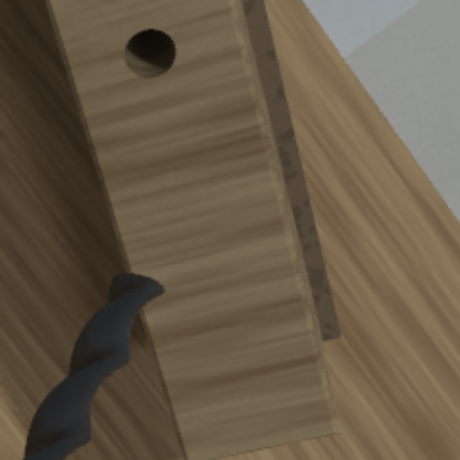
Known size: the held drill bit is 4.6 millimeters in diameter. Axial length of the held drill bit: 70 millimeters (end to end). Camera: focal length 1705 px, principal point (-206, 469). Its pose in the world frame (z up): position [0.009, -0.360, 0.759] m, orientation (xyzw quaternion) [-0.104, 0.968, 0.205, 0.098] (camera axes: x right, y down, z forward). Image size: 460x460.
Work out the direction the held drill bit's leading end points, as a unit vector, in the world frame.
[-0.14, -0.26, -0.95]

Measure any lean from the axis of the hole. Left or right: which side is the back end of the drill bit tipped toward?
Left

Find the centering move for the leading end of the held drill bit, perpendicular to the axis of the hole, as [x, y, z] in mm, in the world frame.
[-0.5, -3.9, 0.7]

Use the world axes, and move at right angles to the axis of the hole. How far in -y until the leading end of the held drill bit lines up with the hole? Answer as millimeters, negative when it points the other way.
3.9

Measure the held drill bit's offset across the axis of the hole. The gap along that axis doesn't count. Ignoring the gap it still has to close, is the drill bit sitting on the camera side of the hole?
No

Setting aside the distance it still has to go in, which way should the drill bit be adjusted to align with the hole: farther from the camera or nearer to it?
Nearer

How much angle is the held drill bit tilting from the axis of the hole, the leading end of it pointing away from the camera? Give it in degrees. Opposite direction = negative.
0

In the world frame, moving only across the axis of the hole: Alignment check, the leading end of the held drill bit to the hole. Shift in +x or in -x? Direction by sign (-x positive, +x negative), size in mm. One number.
0.5

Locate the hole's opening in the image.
(150, 53)

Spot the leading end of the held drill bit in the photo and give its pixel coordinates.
(138, 285)

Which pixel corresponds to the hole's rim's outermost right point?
(175, 51)

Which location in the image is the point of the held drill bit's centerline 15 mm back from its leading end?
(89, 377)

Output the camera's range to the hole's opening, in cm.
18.5 cm

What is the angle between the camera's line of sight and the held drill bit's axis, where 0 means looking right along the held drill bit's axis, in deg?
32

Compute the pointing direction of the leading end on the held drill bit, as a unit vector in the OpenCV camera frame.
[0.40, -0.56, 0.72]

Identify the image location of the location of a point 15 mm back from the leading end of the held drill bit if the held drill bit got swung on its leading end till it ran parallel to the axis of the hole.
(139, 378)

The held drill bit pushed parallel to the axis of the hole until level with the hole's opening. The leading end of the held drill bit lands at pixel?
(135, 88)

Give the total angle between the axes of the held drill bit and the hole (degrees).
15
